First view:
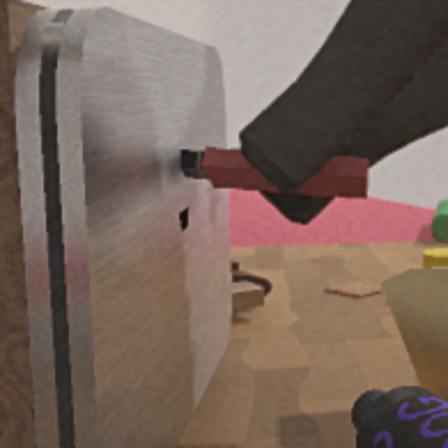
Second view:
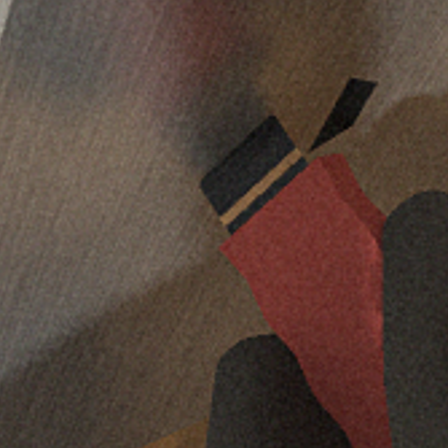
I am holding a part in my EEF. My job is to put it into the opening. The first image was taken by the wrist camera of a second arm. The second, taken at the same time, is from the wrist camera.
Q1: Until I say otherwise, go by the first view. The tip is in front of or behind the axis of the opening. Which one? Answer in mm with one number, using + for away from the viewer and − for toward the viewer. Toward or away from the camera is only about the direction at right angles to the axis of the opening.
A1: -1.0
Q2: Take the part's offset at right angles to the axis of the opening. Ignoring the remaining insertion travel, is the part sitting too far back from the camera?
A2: No.
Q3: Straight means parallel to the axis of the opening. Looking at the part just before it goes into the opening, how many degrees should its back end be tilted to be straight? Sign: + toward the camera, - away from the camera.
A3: -4°
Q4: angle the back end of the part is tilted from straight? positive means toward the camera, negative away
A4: +4°
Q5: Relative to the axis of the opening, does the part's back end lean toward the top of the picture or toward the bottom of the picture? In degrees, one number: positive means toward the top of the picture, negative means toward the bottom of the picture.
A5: -6
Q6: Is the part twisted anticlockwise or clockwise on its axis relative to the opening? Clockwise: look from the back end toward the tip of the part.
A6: clockwise
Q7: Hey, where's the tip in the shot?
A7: [183, 165]
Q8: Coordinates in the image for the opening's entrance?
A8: [184, 219]
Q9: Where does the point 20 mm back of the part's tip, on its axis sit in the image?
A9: [276, 172]
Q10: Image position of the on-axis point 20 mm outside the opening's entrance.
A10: [277, 218]
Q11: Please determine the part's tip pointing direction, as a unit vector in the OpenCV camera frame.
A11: [-0.98, -0.08, 0.18]
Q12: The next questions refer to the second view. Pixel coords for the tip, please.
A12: [244, 147]
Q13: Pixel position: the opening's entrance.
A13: [346, 110]
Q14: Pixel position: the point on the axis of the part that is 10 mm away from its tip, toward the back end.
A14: [308, 242]
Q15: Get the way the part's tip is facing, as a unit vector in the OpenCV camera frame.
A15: [-0.56, -0.76, 0.34]
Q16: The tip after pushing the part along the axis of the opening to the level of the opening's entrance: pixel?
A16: [242, 143]
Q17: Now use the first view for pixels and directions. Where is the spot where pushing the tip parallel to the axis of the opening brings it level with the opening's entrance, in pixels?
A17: [182, 165]
